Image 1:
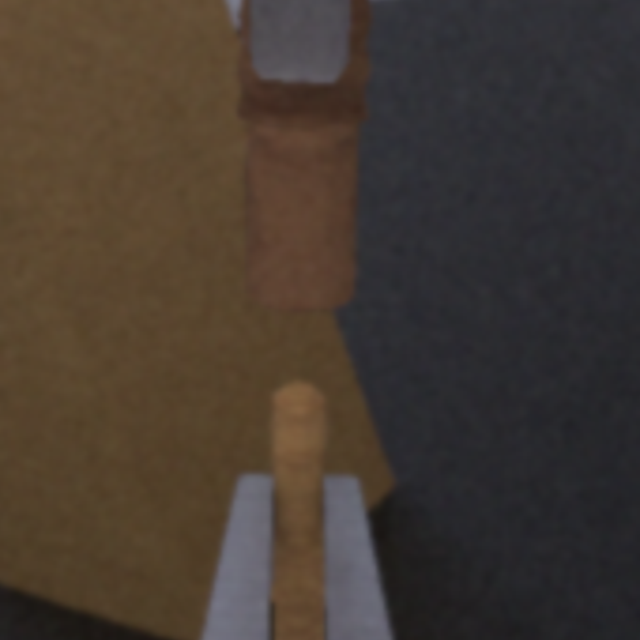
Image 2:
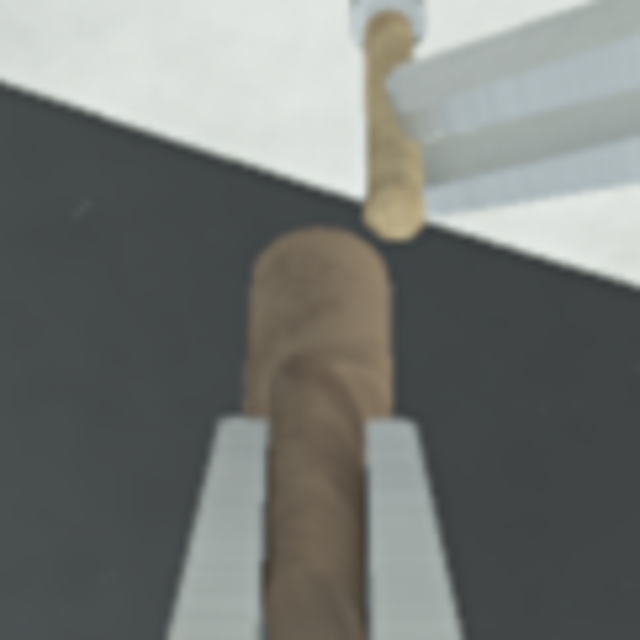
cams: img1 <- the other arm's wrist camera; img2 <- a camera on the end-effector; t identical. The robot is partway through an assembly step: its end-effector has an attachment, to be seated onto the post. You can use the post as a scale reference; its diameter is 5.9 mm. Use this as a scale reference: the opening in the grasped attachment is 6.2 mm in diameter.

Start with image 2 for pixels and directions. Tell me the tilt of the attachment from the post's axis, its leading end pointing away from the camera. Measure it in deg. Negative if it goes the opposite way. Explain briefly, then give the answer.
If it were straight, the attachment would be seen about 35° from end-on
It's seen about 35° from end-on
Its tail end leans 35 - 35 = 0°
=> 0
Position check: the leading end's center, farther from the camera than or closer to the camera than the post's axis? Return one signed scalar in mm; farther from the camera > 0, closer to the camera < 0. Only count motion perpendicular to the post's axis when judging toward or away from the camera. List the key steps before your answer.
Image 2: leading end at (320, 282), post at (395, 220)
Image 1: leading end at (299, 293), post at (299, 388)
Let g be the gap along the axis, d the offset away from image 2's camera, and s the offset to the right in image 2
s ≈ -7.2 mm
In image 2 it looks 5.6 mm out along the axis: 0.54 g + 0.84 d + 0.03 s = 5.6
In image 1 it looks 11.0 mm out along the axis: 0.91 g + 0.07 d - 0.41 s = 11.0
Solving: g = 8.7 mm, d = 1.3 mm
=> 1.3
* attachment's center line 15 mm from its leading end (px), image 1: (301, 166)
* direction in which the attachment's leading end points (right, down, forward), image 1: [-0.04, 0.98, 0.19]
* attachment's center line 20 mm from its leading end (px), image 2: (318, 416)
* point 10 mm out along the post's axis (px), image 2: (398, 278)
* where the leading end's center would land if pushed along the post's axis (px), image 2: (321, 231)
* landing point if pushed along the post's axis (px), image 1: (299, 362)
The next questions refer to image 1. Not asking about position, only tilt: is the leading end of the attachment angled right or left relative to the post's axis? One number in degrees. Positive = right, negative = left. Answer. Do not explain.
0
